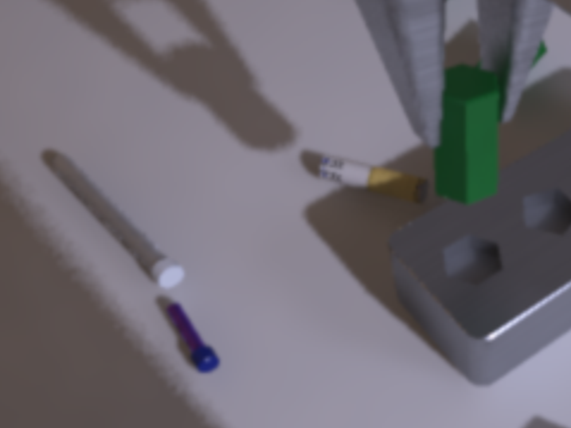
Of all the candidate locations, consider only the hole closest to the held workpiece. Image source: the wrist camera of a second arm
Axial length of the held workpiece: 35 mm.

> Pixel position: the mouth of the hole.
(472, 259)

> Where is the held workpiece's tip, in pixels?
(465, 184)

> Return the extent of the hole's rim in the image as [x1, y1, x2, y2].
[443, 235, 502, 284]

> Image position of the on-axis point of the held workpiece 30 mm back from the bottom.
(464, 98)

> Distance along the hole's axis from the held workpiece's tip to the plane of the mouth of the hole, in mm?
36.4 mm

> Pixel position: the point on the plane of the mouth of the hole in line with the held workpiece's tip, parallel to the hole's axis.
(468, 255)

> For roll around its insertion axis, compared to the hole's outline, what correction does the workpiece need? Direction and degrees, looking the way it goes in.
Counterclockwise 4°

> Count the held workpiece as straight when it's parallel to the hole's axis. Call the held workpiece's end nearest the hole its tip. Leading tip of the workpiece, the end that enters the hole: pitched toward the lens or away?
Toward the lens

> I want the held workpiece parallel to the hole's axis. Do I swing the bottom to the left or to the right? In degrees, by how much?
Right, 1°

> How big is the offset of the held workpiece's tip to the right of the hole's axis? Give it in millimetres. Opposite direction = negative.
-1.4

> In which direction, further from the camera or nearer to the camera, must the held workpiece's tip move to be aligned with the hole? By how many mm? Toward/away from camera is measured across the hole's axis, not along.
Nearer, 1.6 mm

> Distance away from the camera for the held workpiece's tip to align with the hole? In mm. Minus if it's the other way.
-1.6
